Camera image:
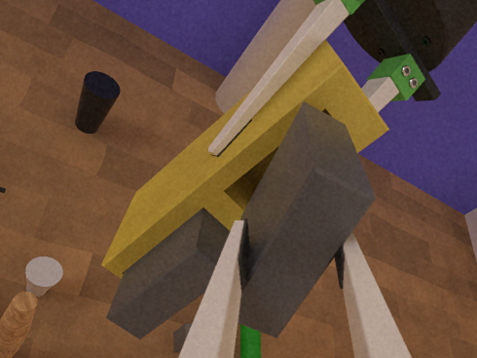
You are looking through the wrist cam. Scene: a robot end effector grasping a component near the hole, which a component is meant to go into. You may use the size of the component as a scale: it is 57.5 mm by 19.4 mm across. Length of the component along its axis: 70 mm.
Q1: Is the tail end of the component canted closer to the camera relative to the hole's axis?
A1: yes
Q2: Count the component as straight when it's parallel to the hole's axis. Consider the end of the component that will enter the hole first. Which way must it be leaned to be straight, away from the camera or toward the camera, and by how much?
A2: Toward the camera, 3°
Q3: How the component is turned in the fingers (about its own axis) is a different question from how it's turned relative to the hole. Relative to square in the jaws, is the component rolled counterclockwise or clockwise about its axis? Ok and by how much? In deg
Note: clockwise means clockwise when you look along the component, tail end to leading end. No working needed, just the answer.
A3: 30° clockwise
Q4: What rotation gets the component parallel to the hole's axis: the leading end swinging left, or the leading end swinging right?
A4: left
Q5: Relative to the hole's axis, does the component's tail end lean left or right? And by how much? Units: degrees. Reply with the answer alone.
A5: 3° left
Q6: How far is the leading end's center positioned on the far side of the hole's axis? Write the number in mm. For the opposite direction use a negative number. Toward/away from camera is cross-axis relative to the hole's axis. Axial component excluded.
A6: -2.4
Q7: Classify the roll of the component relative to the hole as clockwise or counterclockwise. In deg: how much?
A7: 22° counterclockwise
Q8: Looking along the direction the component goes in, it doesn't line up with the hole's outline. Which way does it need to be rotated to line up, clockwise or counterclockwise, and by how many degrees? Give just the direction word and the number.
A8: clockwise 22
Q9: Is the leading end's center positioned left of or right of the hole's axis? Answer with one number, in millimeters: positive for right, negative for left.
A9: 1.3
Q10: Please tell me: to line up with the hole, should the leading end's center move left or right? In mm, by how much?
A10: 1.3 mm left
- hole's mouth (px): (286, 168)
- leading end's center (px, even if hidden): (290, 172)
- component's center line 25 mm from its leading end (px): (291, 197)
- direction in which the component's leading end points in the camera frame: [-0.02, -0.53, 0.85]
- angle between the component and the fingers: 0°
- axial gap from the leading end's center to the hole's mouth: 9.7 mm
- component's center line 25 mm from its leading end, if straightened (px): (294, 200)
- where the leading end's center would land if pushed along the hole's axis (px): (288, 162)
